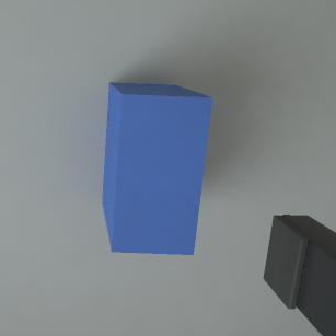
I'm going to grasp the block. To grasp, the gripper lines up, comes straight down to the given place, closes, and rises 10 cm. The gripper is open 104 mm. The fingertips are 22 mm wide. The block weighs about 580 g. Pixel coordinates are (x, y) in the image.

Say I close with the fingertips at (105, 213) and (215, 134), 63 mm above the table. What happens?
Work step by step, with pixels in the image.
Way in: a finger hits the block at (115, 241).
Answer: A finger hits the block on the way in.
